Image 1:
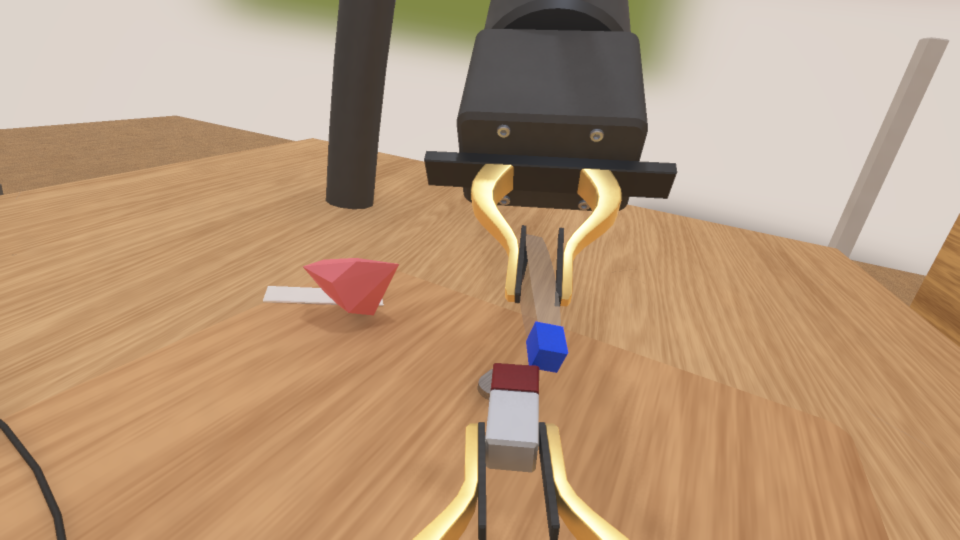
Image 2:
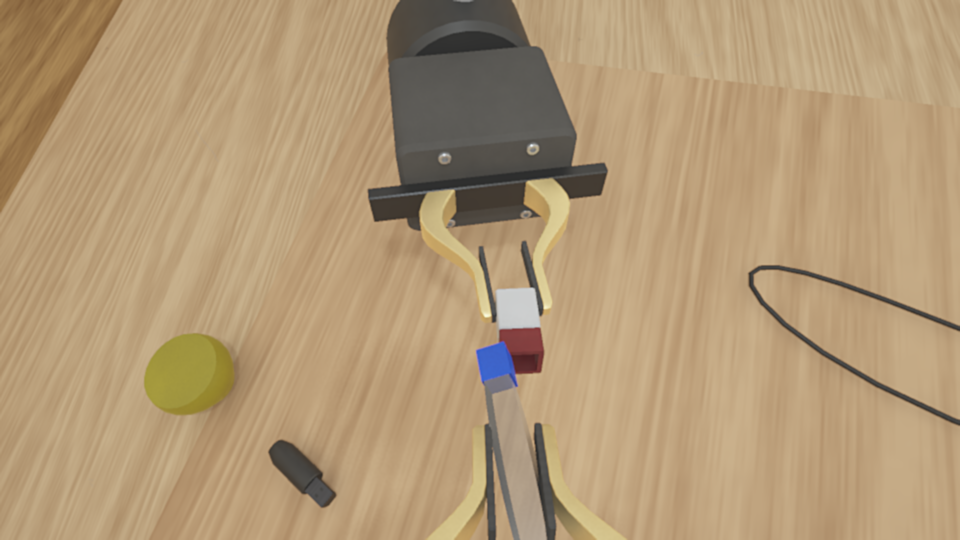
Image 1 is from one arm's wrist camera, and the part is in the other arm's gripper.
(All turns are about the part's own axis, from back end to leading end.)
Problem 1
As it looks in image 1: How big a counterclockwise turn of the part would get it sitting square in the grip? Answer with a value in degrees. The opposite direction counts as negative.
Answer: 16

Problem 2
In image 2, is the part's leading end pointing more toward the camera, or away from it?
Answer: away
